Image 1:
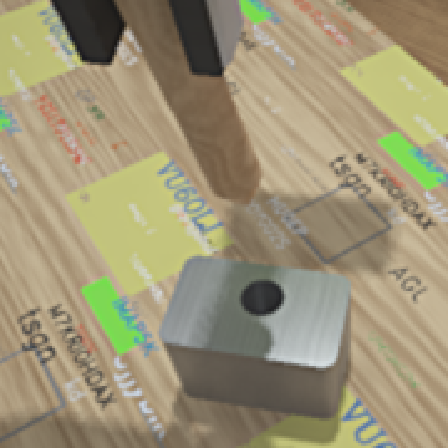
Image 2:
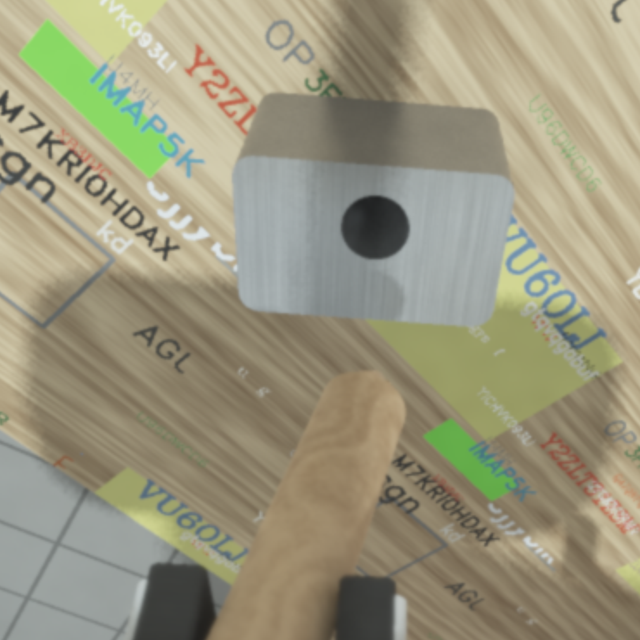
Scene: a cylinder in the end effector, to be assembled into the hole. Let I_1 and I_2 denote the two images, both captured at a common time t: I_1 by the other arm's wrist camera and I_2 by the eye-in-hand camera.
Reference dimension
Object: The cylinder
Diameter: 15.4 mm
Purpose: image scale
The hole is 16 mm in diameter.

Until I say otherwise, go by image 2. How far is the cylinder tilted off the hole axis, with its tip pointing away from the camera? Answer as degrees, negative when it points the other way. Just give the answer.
-1

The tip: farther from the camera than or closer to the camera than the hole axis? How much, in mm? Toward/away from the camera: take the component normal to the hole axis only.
3.7 mm farther

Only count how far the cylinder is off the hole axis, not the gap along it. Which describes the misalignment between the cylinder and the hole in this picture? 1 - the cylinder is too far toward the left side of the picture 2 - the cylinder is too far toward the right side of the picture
2

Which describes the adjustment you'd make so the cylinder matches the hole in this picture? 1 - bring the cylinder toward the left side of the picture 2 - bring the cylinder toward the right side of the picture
1

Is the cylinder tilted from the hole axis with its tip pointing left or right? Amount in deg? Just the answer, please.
12° right
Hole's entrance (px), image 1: (262, 297)
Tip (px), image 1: (246, 201)
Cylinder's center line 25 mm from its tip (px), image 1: (215, 133)
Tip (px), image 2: (375, 377)
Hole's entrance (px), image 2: (375, 228)
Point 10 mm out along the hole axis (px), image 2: (373, 248)
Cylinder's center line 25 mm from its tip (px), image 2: (340, 465)
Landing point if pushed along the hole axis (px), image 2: (382, 243)
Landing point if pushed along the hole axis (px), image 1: (265, 306)

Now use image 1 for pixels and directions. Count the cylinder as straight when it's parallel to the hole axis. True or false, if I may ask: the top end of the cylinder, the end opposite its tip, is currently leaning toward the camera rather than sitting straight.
False

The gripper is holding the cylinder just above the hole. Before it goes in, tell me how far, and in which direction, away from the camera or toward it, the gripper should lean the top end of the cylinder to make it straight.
4 degrees, toward the camera

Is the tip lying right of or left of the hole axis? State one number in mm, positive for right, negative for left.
0.5
